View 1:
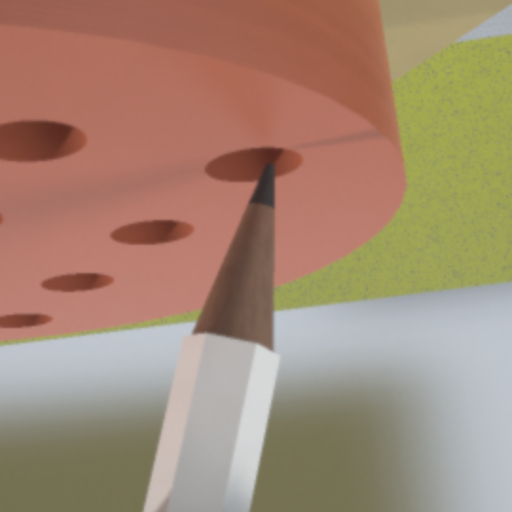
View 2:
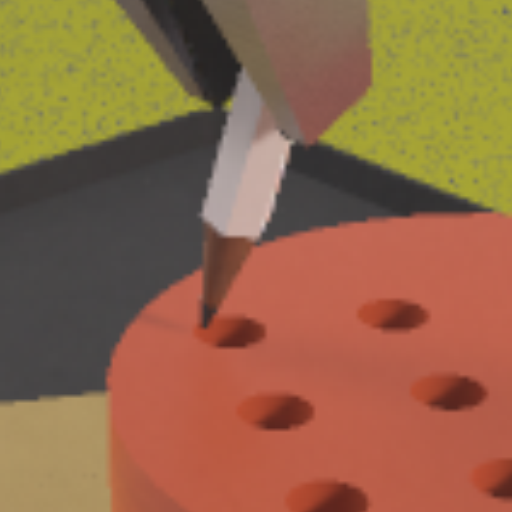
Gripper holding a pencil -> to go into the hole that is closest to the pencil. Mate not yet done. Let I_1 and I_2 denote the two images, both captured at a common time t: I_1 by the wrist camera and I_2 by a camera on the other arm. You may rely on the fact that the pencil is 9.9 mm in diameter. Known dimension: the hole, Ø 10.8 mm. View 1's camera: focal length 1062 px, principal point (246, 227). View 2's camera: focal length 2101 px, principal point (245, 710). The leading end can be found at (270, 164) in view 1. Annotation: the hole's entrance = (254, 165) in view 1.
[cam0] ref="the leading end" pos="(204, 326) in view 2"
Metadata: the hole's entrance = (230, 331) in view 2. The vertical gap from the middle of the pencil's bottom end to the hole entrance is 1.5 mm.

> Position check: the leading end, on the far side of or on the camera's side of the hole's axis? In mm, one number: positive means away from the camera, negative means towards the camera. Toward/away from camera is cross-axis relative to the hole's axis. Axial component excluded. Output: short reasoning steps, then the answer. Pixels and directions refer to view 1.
View 1: leading end at (270, 164), hole at (254, 165)
View 2: leading end at (204, 326), hole at (230, 331)
Let g be the gap along the axis, d the offset away from view 1's camera, and s the offset to the right in view 1
s ≈ 1.7 mm
In view 1 it looks 0.1 mm out along the axis: 0.94 g + 0.34 d = 0.1
In view 2 it looks -3.8 mm across the axis (right is positive): 0.66 d - 0.75 s = -3.8
Solving: g = 1.5 mm, d = -3.8 mm
So: -3.8
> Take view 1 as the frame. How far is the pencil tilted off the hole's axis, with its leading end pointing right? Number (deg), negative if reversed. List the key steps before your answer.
Leading end at (270, 164)
30 mm back along its center line: (209, 450)
If it were straight, that would be at (304, 455)
The difference has a component of 94.0 px left
At about 10.3 px/mm, that's 94.0 / 10.3 = 9.1 mm
Its back end leans asin(9.1 / 30) = 18° that way, so its leading end points right
So: +18
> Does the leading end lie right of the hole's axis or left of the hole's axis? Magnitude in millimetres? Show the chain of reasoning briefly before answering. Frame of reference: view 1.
Leading end at (270, 164), hole at (254, 165)
Gap along the axis ≈ 1.5 mm
Pushed straight in, it lands at (268, 151)
Its miss has a component of 16.3 px right
Scale that way ≈ 9.35 px/mm
Offset = 16.3 / 9.35 = 1.7 mm
So: 1.7 mm right
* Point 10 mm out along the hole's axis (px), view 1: (264, 253)
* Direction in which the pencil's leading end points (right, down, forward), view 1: [0.20, -0.94, 0.27]
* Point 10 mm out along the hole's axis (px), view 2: (230, 268)
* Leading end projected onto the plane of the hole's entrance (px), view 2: (203, 336)
